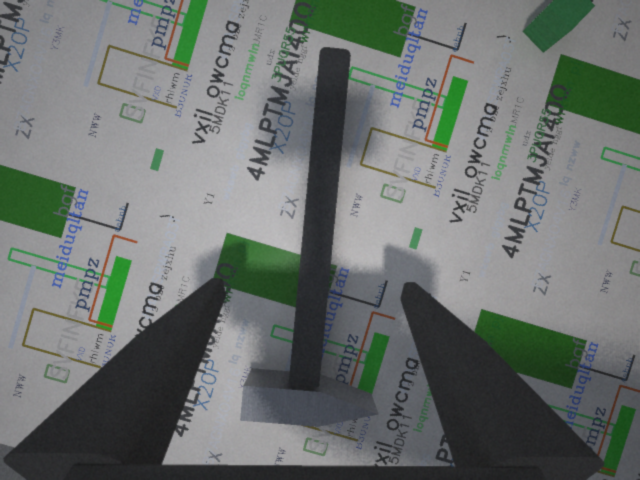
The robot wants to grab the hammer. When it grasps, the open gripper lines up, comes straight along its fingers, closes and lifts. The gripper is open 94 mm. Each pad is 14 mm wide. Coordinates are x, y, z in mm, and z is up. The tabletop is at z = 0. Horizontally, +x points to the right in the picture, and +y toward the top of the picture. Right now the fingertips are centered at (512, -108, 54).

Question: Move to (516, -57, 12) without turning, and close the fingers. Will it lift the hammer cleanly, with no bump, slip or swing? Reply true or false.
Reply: false

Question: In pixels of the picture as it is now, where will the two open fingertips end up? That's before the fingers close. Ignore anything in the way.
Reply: (251, 201) and (389, 204)

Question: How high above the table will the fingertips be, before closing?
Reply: 12 mm
